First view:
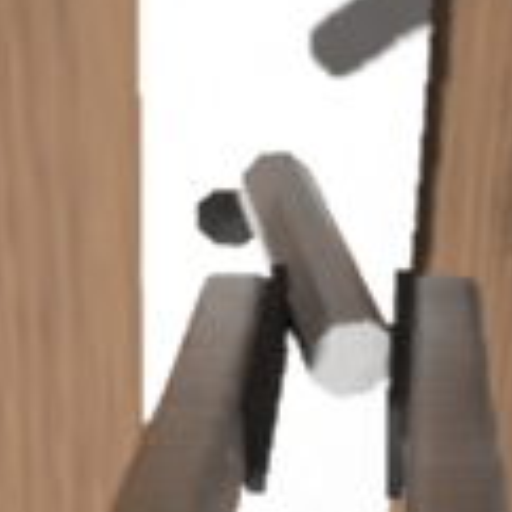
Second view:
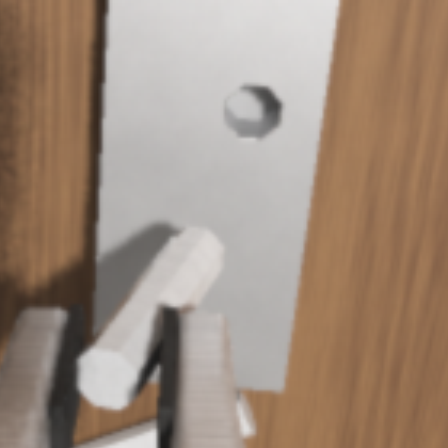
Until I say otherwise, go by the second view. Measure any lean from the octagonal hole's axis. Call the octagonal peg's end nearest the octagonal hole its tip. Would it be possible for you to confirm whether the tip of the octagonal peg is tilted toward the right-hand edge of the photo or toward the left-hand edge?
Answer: It is tilted toward the right-hand edge.
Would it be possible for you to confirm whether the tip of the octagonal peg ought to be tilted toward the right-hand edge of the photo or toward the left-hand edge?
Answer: It ought to be tilted toward the left-hand edge.
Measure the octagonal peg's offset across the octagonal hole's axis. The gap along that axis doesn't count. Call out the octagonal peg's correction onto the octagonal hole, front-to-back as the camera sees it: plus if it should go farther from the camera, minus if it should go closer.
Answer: -12 mm
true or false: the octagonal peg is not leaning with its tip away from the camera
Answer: false
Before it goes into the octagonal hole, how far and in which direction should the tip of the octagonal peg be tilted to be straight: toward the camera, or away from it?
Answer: 2.1° toward the camera
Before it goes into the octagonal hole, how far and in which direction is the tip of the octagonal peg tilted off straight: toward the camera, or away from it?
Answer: 2.1° away from the camera
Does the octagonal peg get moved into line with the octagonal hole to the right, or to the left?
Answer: right
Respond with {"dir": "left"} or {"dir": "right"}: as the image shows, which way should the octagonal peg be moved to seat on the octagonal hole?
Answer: {"dir": "right"}
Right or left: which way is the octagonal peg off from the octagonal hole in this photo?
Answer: It's off to the left.
